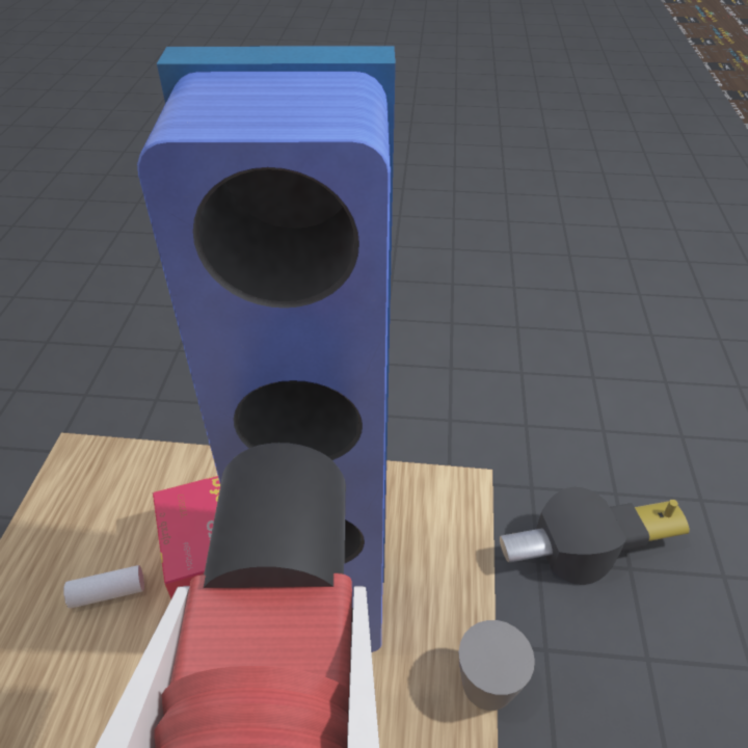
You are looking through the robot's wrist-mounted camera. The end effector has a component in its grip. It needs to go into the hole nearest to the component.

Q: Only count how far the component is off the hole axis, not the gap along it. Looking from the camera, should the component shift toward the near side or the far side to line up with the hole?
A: Near side

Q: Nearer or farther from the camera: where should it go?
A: nearer

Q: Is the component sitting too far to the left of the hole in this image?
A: Yes

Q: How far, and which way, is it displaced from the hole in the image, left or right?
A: 2 mm left

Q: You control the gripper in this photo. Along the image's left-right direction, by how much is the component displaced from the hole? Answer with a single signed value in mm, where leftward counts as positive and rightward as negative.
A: +2 mm
